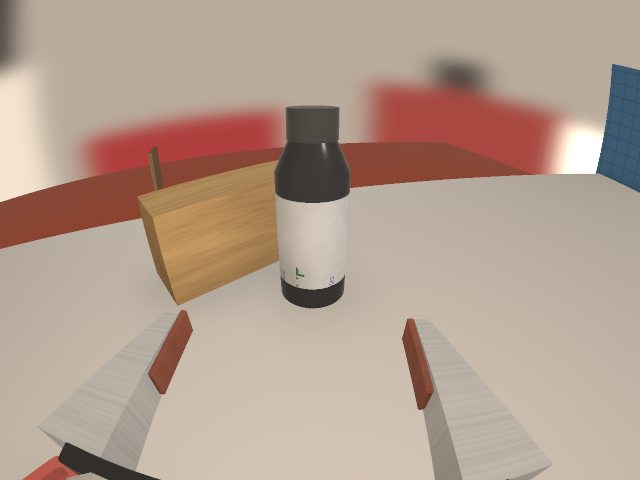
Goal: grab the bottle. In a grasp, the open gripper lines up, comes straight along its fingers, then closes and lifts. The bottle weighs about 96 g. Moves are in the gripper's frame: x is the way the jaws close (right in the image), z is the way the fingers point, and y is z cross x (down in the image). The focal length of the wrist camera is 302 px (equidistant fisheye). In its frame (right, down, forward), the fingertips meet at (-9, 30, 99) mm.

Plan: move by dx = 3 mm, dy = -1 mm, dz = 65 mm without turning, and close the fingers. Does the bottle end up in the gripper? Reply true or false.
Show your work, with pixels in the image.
Open fingertips: (240, 234) and (384, 237)
Their height above the table: 52 mm
Way in: clear.
Between the pads: nothing. They close 2 mm short of it.
Answer: false

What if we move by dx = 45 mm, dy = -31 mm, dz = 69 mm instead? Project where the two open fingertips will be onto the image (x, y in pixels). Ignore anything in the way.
(319, 177) and (464, 185)

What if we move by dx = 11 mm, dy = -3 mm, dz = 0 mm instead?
(217, 315) and (437, 320)
